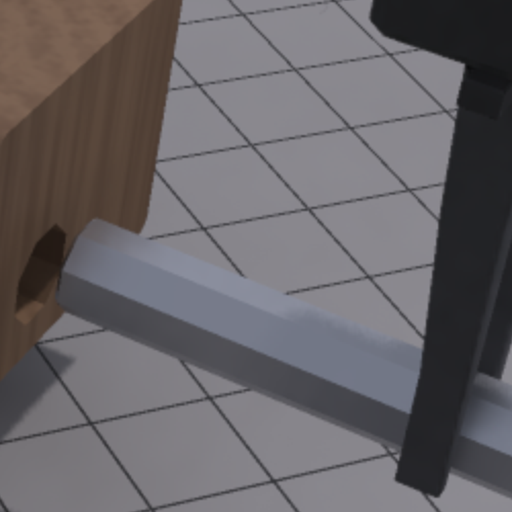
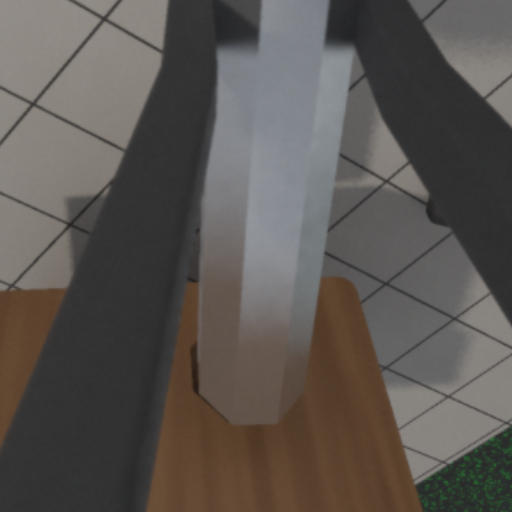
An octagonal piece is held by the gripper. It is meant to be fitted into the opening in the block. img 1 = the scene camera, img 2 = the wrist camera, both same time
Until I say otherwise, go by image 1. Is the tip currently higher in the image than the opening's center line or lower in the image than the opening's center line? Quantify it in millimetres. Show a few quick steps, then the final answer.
Tip at (76, 263), opening at (40, 274)
Gap along the axis ≈ 8.4 mm
Pushed straight in, it lands at (43, 250)
Its miss has a component of 23.8 px up in the image
Scale that way ≈ 4.37 px/mm
Offset = 23.8 / 4.37 = 5.4 mm
Final answer: higher, 5.4 mm
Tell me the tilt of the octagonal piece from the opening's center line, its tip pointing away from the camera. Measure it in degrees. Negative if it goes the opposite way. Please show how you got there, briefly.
If it were straight, the octagonal piece would be seen about 72° from end-on
It's seen about 72° from end-on
Its rear end leans 72 - 72 = 0°
Final answer: 0
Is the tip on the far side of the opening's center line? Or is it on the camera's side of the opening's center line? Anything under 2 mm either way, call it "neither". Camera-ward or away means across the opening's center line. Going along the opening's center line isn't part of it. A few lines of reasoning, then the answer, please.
Image 1: tip at (76, 263), opening at (40, 274)
Image 2: tip at (248, 374), opening at (243, 366)
Let g be the gap along the axis, d the offset away from image 1's camera, and s the offset downward in image 1
s ≈ -5.4 mm
In image 1 it looks 6.6 mm out along the axis: 0.94 g + 0.33 d = 6.6
In image 2 it looks 1.3 mm across the axis (right is positive): -0.9 d + 0.44 s = 1.3
Solving: g = 8.5 mm, d = -4.1 mm
Final answer: camera's side
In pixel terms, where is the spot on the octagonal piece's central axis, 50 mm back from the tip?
(275, 345)
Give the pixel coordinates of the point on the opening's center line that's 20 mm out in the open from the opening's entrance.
(117, 305)
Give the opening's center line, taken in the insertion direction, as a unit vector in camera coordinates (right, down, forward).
[-0.87, -0.37, 0.32]
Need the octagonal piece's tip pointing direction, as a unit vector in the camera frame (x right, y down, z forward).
[-0.87, -0.38, 0.32]
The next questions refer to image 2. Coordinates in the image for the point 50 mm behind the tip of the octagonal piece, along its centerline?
(263, 204)
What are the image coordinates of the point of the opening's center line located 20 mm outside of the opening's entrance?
(248, 309)
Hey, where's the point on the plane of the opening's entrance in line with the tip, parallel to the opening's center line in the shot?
(246, 397)
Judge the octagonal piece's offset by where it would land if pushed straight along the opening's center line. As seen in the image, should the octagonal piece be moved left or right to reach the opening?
Left
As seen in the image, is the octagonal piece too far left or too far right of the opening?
Too far right
